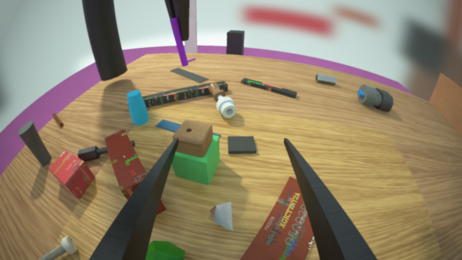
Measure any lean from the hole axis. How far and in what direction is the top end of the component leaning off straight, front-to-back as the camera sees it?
4.8° toward the camera
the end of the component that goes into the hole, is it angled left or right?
right
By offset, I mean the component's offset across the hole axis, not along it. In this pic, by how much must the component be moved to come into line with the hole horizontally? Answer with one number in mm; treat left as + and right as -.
+2.8 mm
